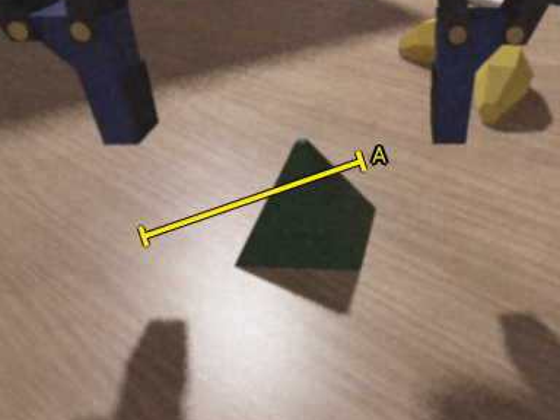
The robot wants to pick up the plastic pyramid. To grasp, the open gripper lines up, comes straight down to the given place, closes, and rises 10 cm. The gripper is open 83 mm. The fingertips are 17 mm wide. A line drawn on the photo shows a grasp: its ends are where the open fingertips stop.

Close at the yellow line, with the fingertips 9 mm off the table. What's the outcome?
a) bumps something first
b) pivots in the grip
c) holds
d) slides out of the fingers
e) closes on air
d
